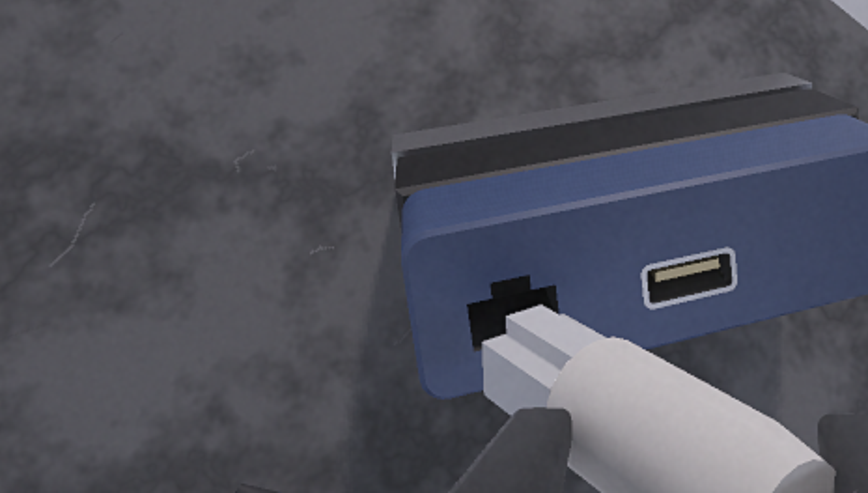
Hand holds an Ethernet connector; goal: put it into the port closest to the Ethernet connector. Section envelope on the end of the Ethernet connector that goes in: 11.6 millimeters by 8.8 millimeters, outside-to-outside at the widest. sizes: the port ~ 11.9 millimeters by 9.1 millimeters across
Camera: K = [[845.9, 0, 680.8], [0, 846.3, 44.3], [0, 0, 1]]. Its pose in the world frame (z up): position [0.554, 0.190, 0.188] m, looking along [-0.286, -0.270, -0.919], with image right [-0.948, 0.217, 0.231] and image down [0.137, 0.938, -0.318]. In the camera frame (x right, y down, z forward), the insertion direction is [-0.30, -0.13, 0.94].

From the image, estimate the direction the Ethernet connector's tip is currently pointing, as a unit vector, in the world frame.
[0.41, -0.42, -0.81]

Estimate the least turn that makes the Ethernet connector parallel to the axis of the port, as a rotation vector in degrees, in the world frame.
[1, 22, -11]

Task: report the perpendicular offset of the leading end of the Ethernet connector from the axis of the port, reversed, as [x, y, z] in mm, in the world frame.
[0.0, -0.1, 0.0]

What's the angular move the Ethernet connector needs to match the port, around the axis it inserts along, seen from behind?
6 degrees counterclockwise

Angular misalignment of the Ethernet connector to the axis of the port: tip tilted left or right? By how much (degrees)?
Left, 24°

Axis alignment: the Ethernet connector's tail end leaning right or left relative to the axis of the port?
Right

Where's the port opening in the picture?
[514, 317]

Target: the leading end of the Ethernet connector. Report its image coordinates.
[524, 352]

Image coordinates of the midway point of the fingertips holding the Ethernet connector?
[695, 429]

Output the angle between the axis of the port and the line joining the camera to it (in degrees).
26°

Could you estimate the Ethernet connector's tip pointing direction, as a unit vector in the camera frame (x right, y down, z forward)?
[-0.66, -0.08, 0.74]

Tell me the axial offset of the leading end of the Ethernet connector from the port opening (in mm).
9.7 mm

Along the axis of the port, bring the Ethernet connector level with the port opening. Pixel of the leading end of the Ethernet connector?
[514, 318]

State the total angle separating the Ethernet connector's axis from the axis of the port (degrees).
24°
